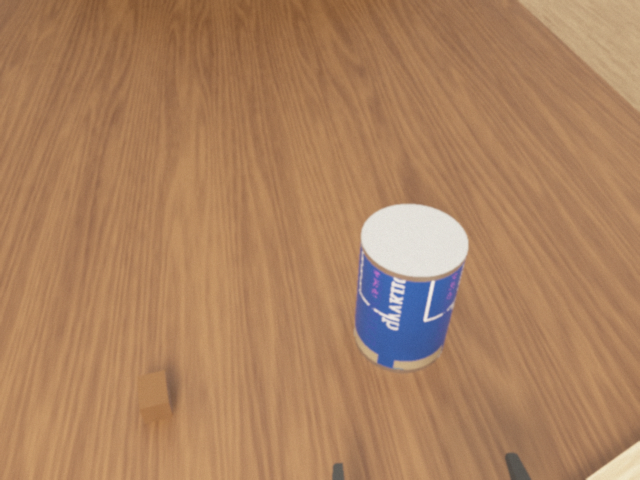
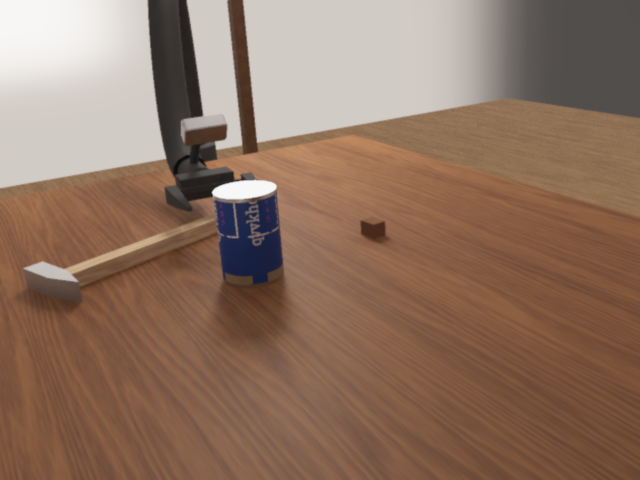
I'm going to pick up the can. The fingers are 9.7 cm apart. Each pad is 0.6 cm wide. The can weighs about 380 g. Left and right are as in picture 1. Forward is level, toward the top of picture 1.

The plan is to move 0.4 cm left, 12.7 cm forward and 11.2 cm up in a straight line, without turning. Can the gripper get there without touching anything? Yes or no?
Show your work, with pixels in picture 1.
Path of the gripper's tip: [424, 459] to [414, 177]
Height above the table: 5.7 cm to 16.9 cm
Nothing is in the way.
Answer: Yes
